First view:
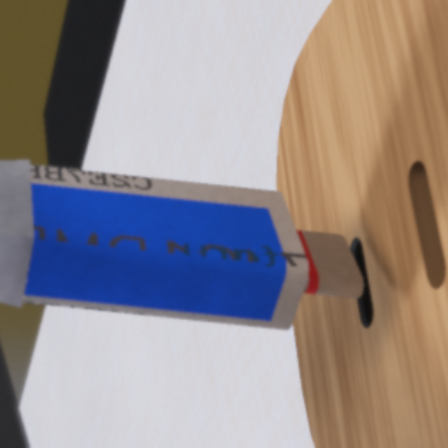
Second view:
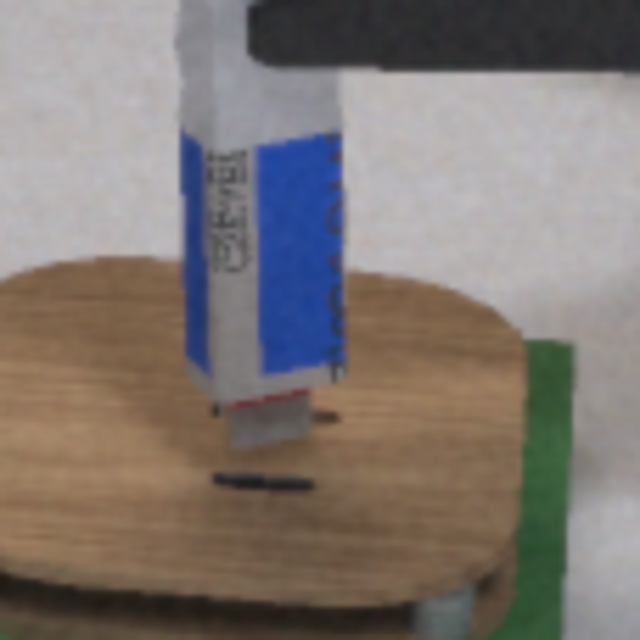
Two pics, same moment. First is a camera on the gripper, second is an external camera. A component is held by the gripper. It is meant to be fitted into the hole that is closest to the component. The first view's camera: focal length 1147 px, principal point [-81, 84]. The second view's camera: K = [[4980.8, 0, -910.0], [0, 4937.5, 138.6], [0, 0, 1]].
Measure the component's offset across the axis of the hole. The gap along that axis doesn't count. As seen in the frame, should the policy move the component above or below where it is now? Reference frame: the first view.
Below
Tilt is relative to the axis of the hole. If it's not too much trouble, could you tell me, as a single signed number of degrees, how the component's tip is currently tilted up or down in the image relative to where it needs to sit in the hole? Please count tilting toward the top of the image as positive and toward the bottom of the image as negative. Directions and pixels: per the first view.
-3°
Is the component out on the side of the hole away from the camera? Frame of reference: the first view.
No
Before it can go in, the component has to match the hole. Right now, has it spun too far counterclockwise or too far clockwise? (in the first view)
counterclockwise
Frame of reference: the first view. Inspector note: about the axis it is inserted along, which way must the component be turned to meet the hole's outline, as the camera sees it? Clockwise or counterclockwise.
clockwise
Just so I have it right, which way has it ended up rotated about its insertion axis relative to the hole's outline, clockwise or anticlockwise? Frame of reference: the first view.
Anticlockwise
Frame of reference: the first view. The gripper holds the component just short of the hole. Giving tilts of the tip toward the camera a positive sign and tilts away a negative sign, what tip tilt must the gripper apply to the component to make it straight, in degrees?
-2°
